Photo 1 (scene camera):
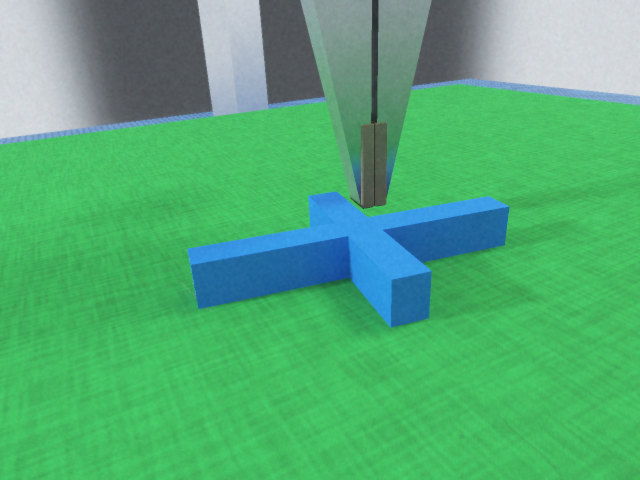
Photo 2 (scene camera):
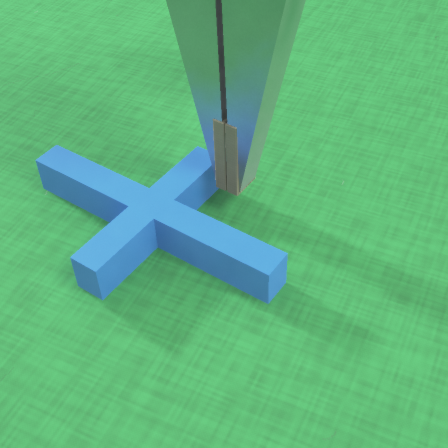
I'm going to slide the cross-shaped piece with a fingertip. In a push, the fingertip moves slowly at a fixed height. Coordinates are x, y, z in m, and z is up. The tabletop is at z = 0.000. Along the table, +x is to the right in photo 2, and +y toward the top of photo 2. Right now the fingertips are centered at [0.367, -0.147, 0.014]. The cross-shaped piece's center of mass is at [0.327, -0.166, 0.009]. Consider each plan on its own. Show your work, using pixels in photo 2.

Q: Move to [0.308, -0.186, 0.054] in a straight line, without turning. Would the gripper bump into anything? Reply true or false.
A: Path of the gripper's tip: [236, 182] to [90, 175]
Height above the table: 0.014 m to 0.054 m
Nothing is in the way.
Answer: false

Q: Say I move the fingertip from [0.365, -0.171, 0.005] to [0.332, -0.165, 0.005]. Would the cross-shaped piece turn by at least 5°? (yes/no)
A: Center of mass: [153, 217]
Path: [232, 229] to [164, 223]
Looking along the push, its line passes 0.001 m right of the center of mass.
That leaves almost no lever to turn it.
Answer: no

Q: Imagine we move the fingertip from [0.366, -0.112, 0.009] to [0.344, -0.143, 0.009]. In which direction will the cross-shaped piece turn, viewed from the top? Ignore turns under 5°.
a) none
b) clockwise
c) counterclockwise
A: Center of mass: [153, 217]
Path: [232, 145] to [189, 185]
The line of the push goes through the center of mass.
That leaves almost no lever to turn it.
Answer: a
